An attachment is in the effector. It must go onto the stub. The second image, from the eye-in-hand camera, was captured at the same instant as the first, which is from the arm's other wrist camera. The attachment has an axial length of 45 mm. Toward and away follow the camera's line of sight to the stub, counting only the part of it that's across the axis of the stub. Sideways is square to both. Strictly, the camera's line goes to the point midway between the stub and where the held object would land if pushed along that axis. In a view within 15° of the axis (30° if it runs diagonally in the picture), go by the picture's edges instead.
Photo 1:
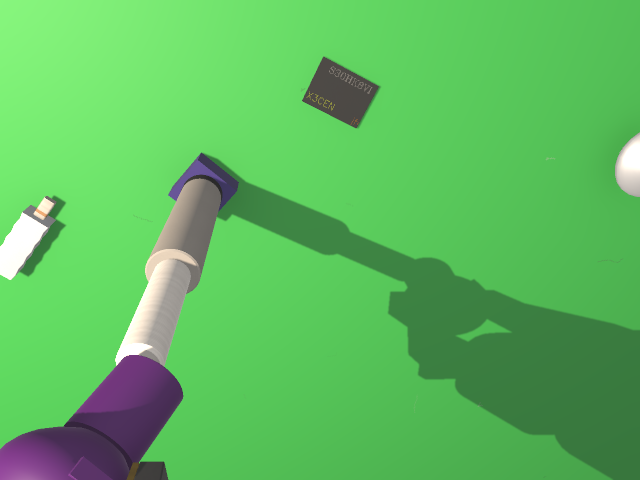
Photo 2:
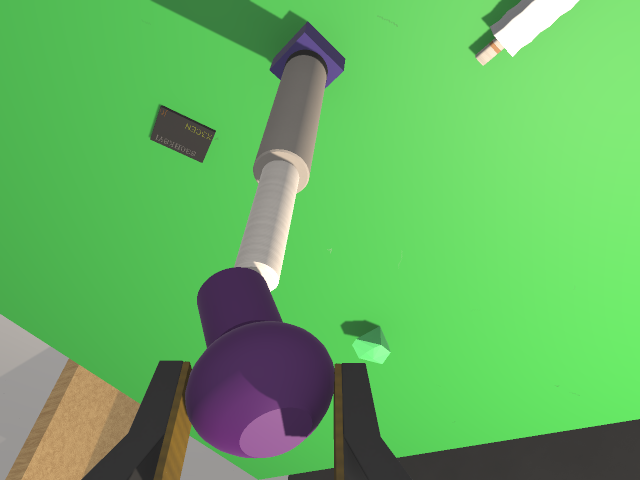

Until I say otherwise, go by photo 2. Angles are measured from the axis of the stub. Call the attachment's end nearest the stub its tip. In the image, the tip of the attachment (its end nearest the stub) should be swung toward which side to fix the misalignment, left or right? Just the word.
right
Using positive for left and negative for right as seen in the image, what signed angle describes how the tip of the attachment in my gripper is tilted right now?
21°
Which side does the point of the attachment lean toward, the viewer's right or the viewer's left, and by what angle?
The viewer's left, 21°
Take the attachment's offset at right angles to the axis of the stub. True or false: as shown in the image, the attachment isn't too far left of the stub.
False
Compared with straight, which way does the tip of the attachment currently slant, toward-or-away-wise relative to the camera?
Away from the camera
